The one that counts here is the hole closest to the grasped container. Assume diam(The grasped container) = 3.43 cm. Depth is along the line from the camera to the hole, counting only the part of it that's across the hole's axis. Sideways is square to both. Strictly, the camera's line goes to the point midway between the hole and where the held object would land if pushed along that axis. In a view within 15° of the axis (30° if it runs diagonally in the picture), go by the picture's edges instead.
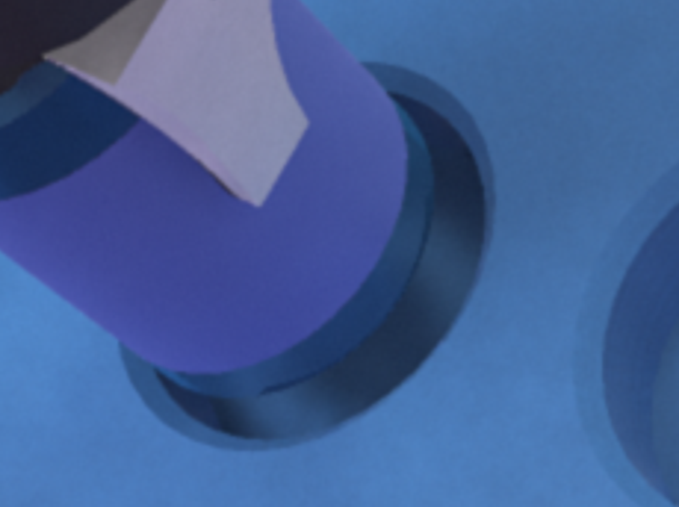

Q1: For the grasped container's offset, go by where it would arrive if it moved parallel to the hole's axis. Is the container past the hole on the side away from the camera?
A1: Yes

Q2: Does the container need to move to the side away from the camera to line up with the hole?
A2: No

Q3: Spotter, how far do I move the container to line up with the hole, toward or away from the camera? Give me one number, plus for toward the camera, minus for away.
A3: +1.4 mm
